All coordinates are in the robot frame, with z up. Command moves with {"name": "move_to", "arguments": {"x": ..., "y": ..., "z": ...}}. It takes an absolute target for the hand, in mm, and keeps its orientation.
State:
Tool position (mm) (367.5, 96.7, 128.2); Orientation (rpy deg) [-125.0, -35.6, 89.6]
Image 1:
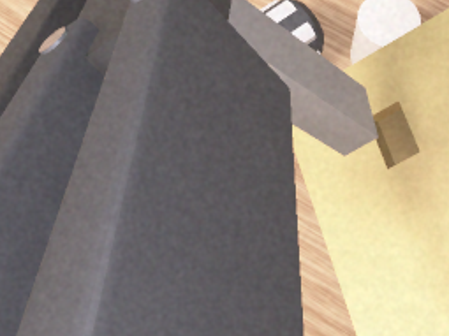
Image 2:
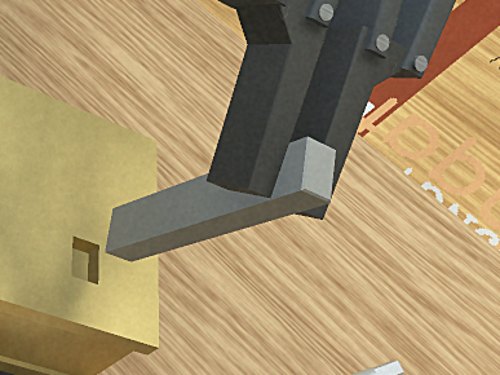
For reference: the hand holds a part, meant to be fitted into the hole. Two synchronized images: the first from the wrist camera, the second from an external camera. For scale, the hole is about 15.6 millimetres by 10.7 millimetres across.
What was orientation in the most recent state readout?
[-125.0, -35.6, 89.6]
